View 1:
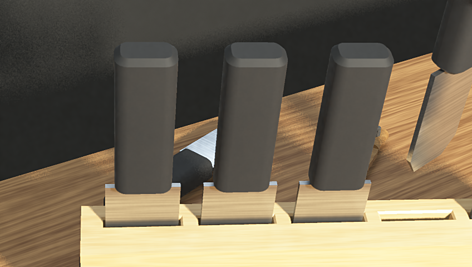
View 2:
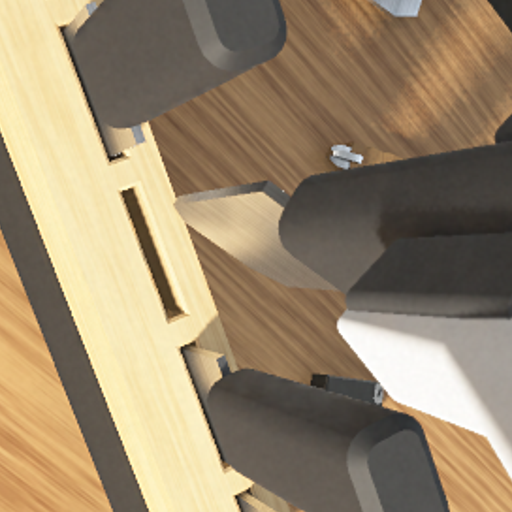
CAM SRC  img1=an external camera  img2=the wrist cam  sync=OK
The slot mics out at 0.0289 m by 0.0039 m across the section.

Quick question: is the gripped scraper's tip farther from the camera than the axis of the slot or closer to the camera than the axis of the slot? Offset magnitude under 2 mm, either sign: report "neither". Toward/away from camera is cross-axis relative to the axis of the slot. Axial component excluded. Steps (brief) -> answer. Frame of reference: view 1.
View 1: tip at (426, 162), slot at (416, 215)
View 2: tip at (218, 242), slot at (154, 252)
Let g be the gap along the axis, d the offset away from view 1's camera, and s the offset to the right in view 1
s ≈ -2.3 mm
In view 1 it looks 20.2 mm out along the axis: 0.72 g + 0.69 d = 20.2
In view 2 it looks 12.3 mm out along the axis: 0.28 g + 0.95 d - 0.11 s = 12.3
Solving: g = 22.2 mm, d = 6.1 mm
Answer: Farther
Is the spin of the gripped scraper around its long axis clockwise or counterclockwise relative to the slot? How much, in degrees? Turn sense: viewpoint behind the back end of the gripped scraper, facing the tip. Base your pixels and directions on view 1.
Counterclockwise, 36°
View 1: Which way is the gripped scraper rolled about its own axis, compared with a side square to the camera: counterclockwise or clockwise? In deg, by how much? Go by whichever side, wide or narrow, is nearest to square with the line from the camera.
Clockwise, 28°
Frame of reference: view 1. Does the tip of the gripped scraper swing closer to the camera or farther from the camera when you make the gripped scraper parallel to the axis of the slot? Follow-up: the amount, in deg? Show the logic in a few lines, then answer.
If it were straight, the gripped scraper would be seen about 50° from end-on
It's seen about 50° from end-on
Its back end leans 50 - 50 = 0°
Answer: 0°
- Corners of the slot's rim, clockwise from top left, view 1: (379, 212), (451, 211), (454, 218), (381, 220)
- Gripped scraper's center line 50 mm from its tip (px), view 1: (459, 54)
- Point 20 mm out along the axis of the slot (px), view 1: (428, 178)
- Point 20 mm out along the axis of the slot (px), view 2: (183, 252)
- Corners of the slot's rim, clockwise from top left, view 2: (121, 191), (138, 184), (185, 312), (169, 319)
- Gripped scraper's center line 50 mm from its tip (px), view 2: (347, 239)
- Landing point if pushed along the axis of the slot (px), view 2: (182, 244)
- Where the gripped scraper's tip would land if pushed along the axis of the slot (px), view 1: (414, 203)
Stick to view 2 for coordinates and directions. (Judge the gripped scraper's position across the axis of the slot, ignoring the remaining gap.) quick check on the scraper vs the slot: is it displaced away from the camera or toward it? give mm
away from the camera, 6.4 mm
